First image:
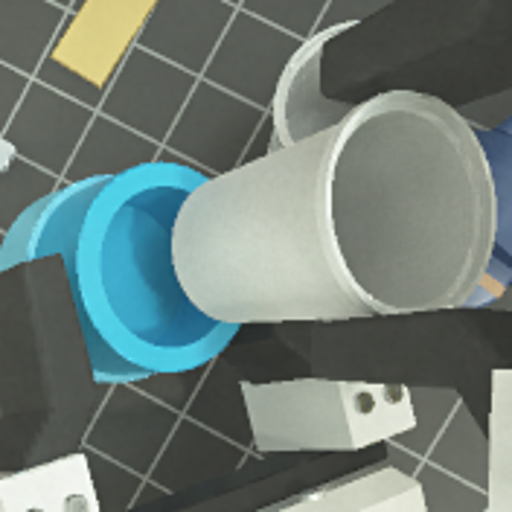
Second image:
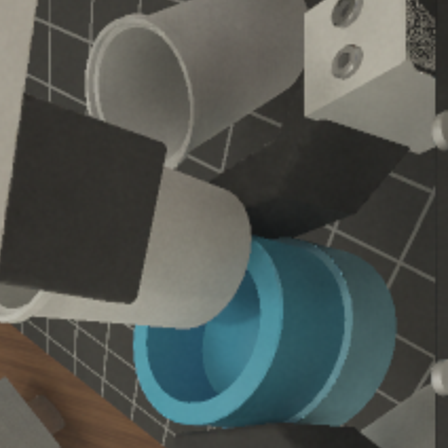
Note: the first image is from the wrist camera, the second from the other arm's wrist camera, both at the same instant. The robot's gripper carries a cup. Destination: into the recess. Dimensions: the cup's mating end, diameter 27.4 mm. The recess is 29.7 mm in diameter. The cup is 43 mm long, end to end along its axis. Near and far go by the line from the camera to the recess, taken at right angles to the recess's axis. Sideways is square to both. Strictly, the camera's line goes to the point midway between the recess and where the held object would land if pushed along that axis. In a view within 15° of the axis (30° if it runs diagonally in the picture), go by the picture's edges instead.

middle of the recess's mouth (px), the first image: (169, 267)
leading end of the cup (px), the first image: (232, 250)
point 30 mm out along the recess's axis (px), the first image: (278, 242)
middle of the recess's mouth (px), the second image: (198, 329)
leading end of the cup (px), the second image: (194, 259)
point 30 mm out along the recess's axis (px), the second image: (80, 310)
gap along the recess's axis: 0.0009 m
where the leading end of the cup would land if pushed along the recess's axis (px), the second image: (197, 260)
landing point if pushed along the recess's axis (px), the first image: (229, 250)
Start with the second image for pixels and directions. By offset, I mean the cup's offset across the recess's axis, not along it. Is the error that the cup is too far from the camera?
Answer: Yes
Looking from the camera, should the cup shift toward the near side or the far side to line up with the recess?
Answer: Near side
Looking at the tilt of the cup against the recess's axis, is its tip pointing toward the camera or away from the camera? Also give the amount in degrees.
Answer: 0°
